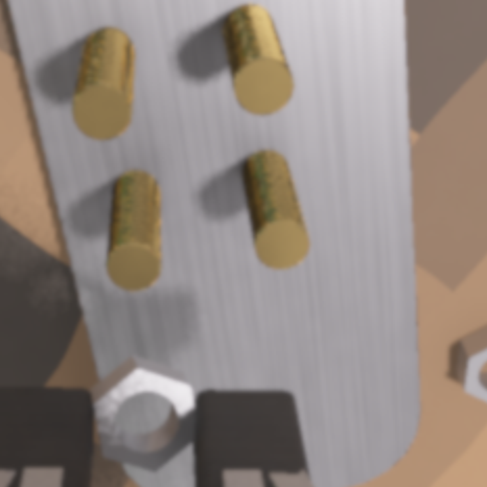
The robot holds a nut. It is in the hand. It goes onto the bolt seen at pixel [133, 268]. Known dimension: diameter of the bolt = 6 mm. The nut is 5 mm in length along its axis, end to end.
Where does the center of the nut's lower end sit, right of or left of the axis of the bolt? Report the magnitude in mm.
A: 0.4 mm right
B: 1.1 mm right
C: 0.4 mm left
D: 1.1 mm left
B

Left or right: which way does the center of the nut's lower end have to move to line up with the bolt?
left

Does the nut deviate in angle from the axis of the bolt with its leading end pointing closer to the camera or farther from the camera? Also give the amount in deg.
farther, 17°

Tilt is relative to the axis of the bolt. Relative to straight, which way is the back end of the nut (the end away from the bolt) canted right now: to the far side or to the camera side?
Camera side

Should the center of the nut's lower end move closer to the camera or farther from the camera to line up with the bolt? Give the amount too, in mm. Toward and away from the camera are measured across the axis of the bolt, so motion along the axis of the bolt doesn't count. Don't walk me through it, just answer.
closer, 10.8 mm

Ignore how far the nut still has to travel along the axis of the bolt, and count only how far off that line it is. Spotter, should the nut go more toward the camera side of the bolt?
Yes

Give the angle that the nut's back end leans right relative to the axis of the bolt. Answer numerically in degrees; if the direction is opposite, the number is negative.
7

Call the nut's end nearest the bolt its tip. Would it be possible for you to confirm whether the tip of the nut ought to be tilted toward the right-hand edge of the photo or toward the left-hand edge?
It ought to be tilted toward the right-hand edge.

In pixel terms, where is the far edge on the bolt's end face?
(133,292)

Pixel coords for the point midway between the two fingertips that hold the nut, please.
(143,420)

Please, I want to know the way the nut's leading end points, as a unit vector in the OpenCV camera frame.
[-0.16, -0.27, 0.95]

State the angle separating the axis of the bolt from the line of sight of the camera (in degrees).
28°

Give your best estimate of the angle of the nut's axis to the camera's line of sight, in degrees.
21°

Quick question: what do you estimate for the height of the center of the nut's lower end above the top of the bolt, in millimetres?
9.5 mm

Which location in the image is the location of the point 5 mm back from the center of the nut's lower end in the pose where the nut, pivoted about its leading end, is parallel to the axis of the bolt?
(139,434)

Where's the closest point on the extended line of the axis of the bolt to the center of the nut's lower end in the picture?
(131,314)

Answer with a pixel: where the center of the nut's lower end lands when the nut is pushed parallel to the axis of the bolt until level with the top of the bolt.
(141,354)
